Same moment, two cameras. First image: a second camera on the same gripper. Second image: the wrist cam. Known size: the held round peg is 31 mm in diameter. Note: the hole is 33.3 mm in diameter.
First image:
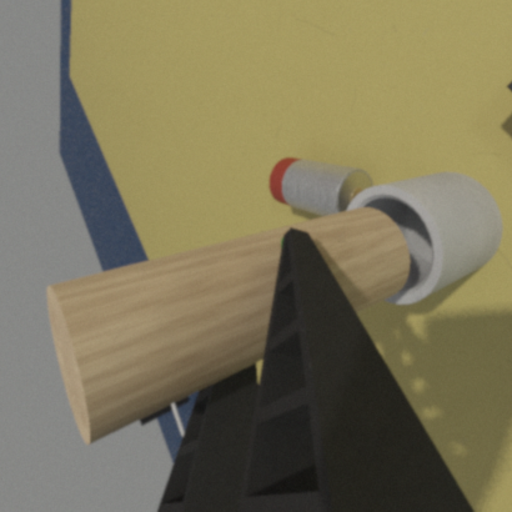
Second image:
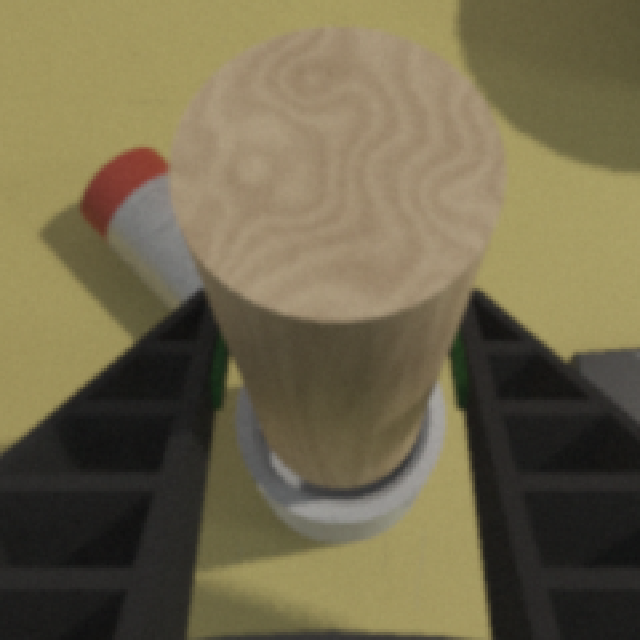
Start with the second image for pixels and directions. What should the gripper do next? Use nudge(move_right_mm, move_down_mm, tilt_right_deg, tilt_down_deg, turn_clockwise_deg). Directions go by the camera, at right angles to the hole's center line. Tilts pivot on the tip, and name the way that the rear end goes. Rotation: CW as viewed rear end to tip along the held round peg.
nudge(0.0, -0.4, 0, 0, 0)
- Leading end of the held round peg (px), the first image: (369, 252)
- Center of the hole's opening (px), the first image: (386, 245)
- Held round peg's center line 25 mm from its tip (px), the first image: (314, 272)
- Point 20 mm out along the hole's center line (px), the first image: (347, 259)
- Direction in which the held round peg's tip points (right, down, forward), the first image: [0.78, -0.17, 0.61]
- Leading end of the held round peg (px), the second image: (340, 405)
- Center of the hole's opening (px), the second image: (340, 414)
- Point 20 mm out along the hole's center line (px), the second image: (340, 388)
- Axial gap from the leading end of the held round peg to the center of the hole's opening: 9.4 mm
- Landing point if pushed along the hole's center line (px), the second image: (340, 416)
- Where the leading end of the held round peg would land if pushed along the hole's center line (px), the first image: (387, 246)
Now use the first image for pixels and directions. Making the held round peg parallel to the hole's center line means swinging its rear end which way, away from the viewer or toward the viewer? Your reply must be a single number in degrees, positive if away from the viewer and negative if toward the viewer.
0
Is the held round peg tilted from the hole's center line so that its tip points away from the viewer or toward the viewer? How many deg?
0°
